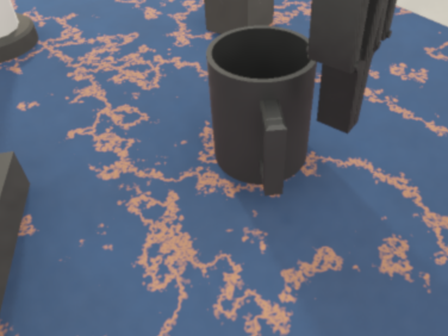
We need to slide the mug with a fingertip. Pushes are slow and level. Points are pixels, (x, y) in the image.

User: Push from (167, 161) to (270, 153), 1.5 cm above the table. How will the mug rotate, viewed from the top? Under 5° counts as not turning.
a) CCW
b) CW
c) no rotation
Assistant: a
